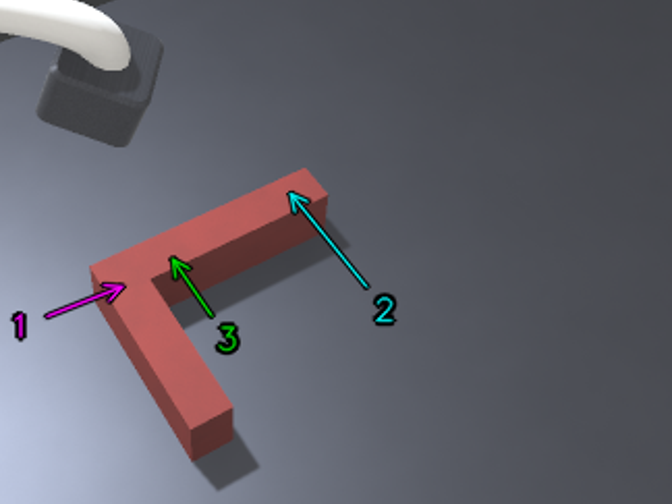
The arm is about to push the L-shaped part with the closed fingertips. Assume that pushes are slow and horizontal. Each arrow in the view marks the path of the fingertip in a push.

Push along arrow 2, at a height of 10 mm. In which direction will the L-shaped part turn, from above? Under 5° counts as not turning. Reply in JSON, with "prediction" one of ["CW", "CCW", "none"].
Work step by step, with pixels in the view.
The push goes from [366, 286] to [290, 193].
In the view, it goes mostly up.
The center of mass is at [197, 291]. Projected to the push's height, it's at [197, 299].
The push's line passes right of the center of mass.
Pushing up, right of the center of mass, turns it counterclockwise.
Answer: {"prediction": "CCW"}
